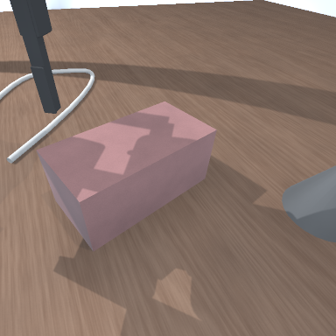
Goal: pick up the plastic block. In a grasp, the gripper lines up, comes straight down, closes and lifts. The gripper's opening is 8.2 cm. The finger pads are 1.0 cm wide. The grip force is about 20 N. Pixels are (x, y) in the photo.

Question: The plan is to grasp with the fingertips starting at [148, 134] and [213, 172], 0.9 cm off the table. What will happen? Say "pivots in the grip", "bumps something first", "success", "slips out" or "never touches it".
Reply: success
